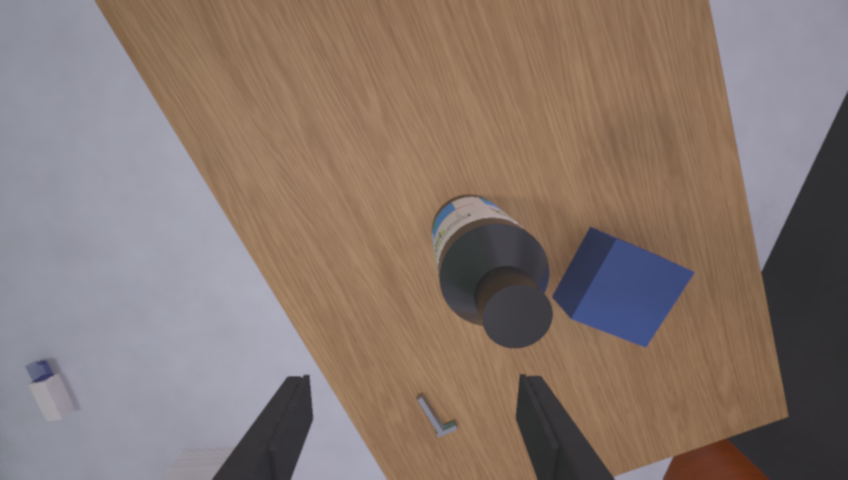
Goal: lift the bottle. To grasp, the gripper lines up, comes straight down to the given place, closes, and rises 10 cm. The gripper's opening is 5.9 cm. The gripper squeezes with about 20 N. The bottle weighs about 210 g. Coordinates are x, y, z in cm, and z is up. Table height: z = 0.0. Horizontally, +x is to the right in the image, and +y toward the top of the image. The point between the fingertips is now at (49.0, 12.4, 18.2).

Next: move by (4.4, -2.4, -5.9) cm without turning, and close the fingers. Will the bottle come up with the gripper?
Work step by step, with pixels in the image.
Open fingertips: (446, 350) and (571, 350)
Their height above the table: 12.4 cm
Way in: clear.
Between the pads: nothing. They close 0.6 cm to the side of it.
Answer: No

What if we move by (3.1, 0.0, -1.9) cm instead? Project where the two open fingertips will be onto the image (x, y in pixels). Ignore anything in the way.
(418, 356) and (590, 356)

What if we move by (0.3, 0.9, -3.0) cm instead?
(340, 317) and (503, 317)
